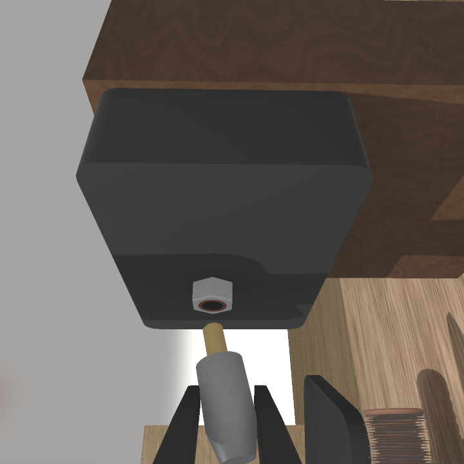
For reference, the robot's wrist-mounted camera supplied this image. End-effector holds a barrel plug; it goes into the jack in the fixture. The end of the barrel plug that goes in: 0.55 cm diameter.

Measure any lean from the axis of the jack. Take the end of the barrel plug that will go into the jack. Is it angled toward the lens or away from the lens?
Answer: Away from the lens

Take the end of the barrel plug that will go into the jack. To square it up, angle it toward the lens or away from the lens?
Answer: Toward the lens

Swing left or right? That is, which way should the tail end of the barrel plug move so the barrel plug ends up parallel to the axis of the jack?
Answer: Left

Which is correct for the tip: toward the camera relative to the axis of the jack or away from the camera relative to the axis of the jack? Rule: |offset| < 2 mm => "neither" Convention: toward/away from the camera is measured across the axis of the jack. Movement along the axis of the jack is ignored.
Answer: neither
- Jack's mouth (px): [212, 305]
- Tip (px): [212, 326]
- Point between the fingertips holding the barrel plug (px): [227, 394]
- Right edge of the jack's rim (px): [222, 305]
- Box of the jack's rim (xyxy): [202, 301, 222, 309]
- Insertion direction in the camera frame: [-0.01, -0.82, 0.57]
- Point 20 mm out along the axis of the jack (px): [210, 379]
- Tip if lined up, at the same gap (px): [212, 325]
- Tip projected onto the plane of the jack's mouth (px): [212, 306]
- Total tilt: 15.4°
